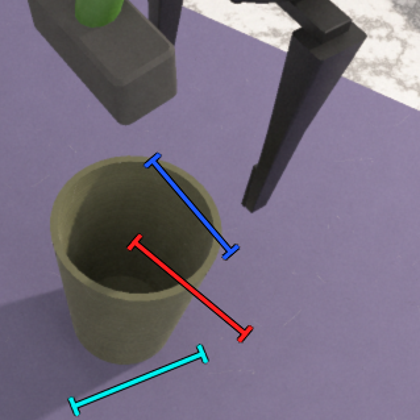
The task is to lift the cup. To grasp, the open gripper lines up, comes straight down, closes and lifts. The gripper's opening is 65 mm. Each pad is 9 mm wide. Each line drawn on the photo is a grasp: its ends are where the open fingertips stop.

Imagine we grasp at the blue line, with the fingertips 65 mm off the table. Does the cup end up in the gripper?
No.
